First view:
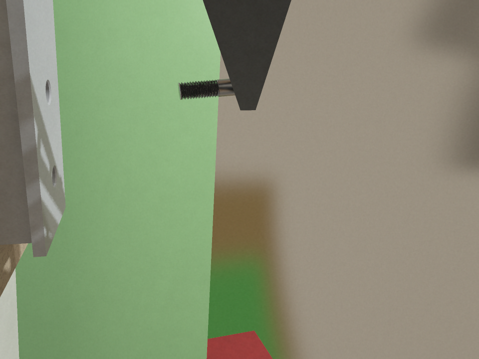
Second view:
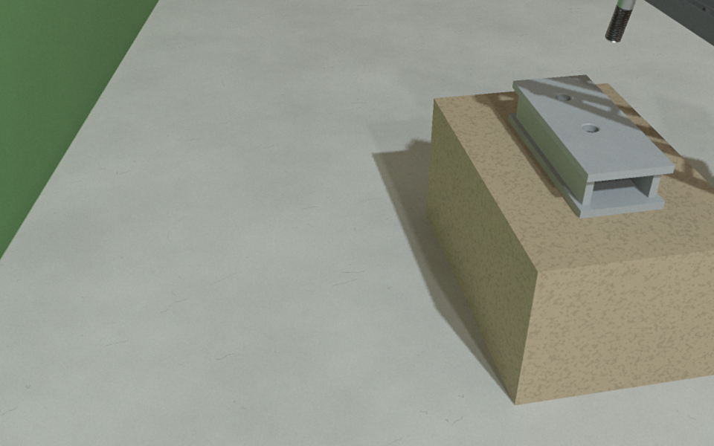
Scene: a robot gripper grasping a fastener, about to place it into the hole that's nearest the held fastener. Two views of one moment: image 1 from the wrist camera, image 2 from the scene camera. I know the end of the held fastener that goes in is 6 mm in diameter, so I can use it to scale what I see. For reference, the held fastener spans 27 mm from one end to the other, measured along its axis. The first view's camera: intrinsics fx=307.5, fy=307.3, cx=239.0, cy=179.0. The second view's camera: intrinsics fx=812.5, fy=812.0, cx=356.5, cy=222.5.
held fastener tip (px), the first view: (179, 91)
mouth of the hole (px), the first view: (48, 92)
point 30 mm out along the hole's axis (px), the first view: (153, 101)
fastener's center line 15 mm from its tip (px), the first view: (222, 87)
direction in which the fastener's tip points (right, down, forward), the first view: [-0.96, 0.15, -0.23]
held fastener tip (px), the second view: (612, 38)
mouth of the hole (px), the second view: (590, 127)
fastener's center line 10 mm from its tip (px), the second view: (622, 13)
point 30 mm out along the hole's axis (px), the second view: (604, 55)
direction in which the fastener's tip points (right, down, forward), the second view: [-0.10, 0.70, 0.71]
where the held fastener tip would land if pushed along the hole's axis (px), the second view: (593, 133)
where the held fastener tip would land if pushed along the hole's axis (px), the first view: (48, 77)
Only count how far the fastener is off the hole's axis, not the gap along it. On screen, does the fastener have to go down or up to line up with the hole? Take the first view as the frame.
Down
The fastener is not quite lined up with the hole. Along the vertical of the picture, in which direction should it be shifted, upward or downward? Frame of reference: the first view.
Downward
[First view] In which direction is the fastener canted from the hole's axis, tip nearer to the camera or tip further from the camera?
further
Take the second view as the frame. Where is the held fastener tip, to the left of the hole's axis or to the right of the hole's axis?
right
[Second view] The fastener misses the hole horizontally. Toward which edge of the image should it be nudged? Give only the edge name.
left
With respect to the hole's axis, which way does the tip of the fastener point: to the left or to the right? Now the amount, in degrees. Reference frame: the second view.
left, 8°
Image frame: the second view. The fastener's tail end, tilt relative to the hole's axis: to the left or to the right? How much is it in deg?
right, 8°
